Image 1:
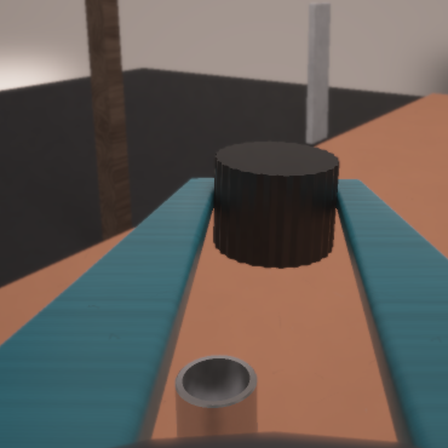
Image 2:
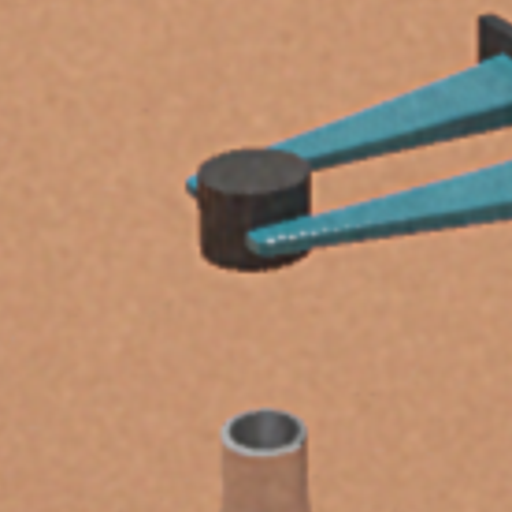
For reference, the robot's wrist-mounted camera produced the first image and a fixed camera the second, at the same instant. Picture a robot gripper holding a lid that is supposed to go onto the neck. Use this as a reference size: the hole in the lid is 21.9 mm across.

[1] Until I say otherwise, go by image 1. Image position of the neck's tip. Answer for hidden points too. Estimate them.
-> (216, 378)
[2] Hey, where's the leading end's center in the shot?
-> (273, 241)
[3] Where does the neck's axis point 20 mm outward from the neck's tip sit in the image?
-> (214, 310)
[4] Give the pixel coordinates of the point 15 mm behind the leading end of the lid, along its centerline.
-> (276, 180)
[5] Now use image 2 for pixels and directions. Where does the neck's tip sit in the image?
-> (264, 430)
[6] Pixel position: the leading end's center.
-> (256, 247)
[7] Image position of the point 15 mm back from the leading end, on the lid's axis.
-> (254, 190)
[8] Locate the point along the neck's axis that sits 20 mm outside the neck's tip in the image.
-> (263, 358)
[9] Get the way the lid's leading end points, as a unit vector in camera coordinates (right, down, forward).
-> [0.02, 0.95, 0.31]
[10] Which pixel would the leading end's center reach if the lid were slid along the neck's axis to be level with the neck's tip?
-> (258, 396)
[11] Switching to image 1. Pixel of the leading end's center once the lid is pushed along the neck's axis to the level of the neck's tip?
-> (272, 394)
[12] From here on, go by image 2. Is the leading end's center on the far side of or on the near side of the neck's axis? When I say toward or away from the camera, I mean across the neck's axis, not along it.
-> far side
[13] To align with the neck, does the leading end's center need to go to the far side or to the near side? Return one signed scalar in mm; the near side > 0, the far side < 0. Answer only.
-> +15.9
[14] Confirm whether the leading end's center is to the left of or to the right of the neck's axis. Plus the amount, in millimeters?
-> 1.4 mm left
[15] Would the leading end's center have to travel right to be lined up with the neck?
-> yes
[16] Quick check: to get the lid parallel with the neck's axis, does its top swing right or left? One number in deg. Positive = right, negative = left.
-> +1.4
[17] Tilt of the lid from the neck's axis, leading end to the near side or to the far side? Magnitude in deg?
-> 2.0° to the near side
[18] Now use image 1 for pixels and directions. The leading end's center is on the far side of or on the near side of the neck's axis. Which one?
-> near side
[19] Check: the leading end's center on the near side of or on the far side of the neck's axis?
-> near side
